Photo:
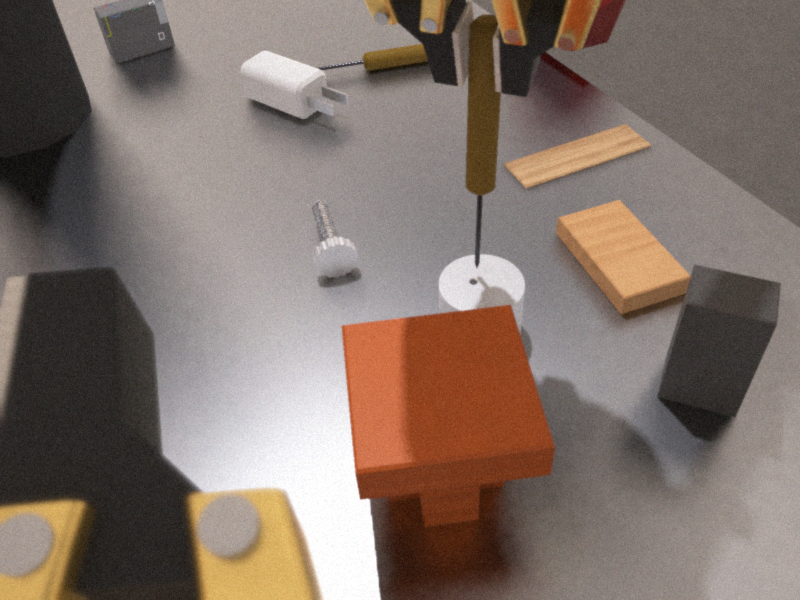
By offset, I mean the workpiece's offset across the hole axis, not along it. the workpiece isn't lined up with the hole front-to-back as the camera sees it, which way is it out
back, away from the camera
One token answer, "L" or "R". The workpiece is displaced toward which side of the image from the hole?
R
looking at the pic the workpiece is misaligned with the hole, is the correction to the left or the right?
to the left
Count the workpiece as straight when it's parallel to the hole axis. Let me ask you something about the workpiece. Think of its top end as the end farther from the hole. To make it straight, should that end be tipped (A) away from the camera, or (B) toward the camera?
B
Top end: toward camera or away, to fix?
toward
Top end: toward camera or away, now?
away
